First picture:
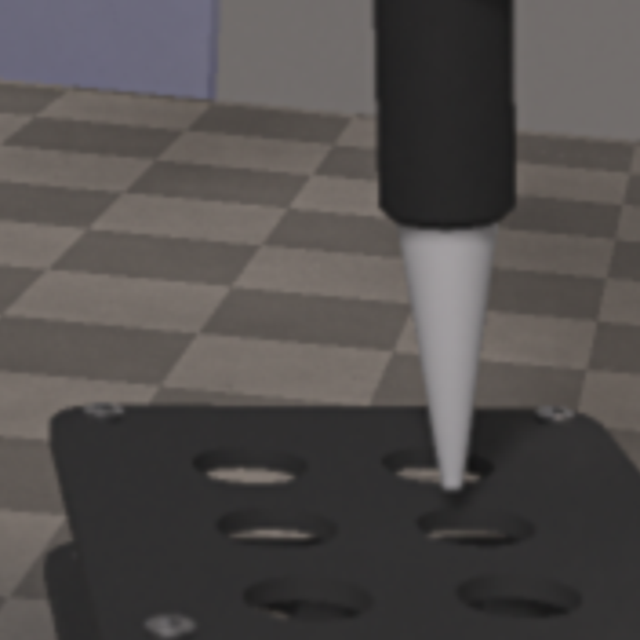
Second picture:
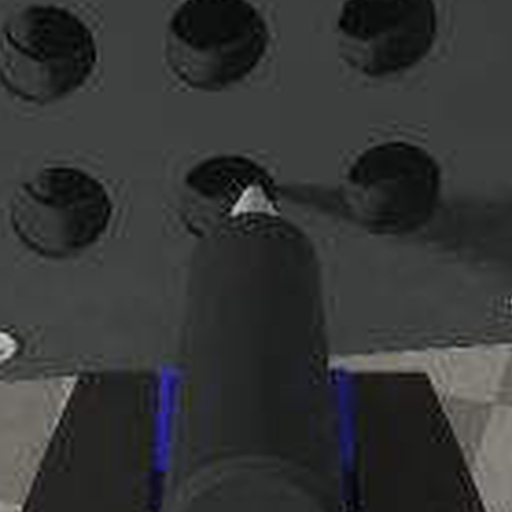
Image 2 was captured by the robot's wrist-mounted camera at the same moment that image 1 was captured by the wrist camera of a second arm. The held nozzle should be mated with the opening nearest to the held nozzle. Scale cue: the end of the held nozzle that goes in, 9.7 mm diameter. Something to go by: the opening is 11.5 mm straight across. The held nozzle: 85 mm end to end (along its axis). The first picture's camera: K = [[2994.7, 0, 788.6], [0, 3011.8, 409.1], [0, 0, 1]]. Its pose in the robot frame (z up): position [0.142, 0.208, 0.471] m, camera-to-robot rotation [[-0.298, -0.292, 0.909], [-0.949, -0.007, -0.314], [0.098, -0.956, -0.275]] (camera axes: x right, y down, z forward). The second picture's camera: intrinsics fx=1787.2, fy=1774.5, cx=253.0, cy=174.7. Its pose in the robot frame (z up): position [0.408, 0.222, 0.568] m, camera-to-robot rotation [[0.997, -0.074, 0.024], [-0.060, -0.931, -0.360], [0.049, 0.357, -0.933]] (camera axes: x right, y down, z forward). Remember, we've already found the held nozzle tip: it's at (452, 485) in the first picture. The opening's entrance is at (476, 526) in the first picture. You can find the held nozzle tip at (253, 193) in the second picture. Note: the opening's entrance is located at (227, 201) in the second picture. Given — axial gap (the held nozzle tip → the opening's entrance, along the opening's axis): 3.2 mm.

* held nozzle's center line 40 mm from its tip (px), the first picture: (445, 78)
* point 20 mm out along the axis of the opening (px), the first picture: (491, 325)
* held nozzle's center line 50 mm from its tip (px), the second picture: (253, 357)
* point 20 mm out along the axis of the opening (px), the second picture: (234, 272)
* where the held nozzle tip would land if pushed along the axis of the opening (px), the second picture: (252, 183)
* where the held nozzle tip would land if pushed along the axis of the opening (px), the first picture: (450, 516)
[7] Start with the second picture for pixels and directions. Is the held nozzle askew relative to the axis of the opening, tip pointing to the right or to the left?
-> right
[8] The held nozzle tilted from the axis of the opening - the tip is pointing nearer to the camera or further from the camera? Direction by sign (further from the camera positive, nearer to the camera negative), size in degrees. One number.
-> +5
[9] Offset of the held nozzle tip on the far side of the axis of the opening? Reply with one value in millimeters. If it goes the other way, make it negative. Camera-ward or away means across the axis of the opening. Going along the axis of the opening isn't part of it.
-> -1.9
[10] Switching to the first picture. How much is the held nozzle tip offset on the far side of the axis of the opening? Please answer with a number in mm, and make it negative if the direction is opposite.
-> +2.4
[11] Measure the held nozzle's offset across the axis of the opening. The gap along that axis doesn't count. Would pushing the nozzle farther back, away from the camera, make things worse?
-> Yes
